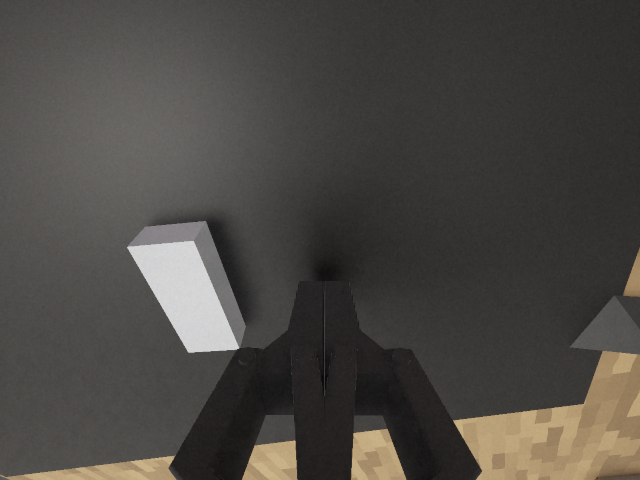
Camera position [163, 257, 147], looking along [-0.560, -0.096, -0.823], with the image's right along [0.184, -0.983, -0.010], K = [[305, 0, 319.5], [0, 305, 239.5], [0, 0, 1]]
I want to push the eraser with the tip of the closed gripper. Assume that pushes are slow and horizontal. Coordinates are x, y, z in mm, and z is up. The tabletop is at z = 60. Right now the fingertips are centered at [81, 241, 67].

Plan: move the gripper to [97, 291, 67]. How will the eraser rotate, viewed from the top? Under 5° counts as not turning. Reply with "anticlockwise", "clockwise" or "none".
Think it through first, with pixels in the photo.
The push goes from [324, 302] to [182, 248].
In the photo, it goes mostly left.
The center of mass is at [196, 293].
The push's line passes above the center of mass.
Pushing left, above the center of mass, turns it counterclockwise.
Answer: anticlockwise
